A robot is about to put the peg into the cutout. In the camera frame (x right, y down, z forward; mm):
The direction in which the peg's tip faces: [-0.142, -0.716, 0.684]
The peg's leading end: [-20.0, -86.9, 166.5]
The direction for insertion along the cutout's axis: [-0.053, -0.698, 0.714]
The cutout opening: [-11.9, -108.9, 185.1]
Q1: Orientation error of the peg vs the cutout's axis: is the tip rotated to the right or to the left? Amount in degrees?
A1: Left, 5°
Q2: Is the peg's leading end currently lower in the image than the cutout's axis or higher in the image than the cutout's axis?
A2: Lower
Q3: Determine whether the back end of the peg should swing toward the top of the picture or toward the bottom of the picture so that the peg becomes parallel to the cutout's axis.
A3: Up
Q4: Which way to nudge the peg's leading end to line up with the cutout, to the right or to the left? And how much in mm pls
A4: Right, 9.7 mm
